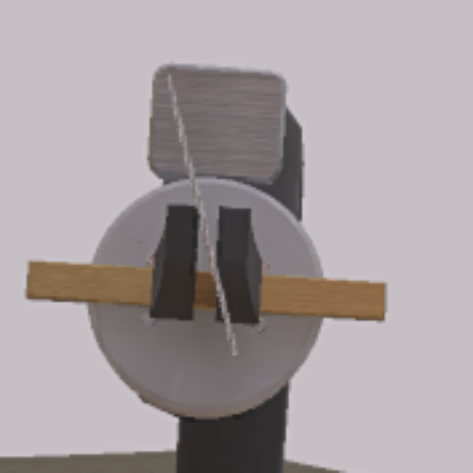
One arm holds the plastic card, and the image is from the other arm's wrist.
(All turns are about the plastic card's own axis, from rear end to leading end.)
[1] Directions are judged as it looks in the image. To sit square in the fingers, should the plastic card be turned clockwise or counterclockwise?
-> Clockwise
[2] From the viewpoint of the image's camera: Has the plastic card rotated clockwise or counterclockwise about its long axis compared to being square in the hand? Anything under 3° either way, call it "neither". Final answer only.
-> Counterclockwise
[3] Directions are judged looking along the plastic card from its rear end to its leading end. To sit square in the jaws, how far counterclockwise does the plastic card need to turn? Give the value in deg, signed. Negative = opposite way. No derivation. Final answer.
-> 17.2
